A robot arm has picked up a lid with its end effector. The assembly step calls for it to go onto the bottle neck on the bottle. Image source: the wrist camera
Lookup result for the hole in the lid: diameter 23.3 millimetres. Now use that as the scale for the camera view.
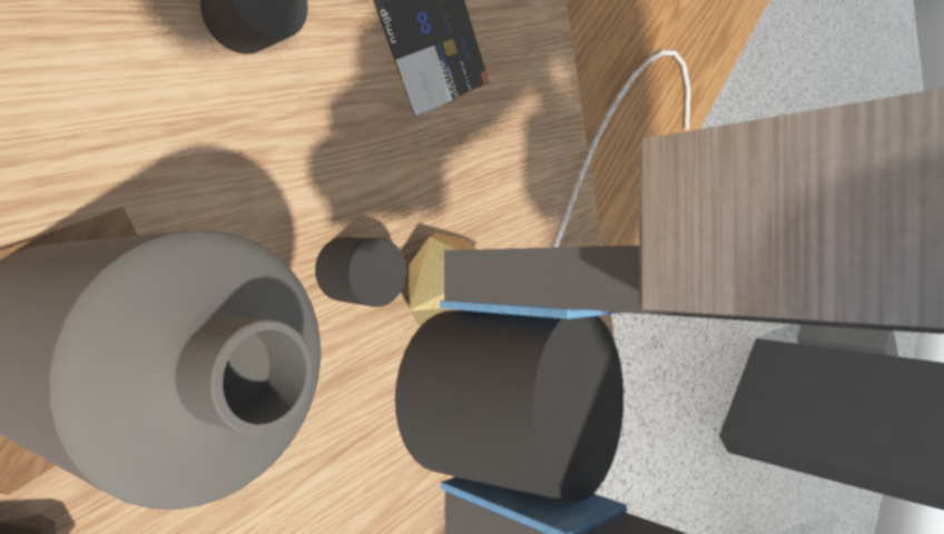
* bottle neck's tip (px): (266, 376)
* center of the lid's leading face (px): (451, 389)
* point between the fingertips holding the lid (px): (470, 388)
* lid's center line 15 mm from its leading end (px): (524, 397)
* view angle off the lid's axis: 49.7°
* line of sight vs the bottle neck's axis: 33.8°
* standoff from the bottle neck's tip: 37.7 mm
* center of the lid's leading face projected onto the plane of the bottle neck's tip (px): (314, 368)
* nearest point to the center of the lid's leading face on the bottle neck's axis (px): (404, 401)
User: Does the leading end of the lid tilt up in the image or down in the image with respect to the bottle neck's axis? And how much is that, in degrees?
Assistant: 2.1° down
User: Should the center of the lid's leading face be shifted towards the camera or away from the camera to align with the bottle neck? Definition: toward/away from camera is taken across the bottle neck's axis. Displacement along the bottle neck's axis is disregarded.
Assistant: towards
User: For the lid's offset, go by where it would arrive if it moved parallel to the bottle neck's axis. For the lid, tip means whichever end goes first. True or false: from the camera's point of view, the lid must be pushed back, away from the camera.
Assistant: False
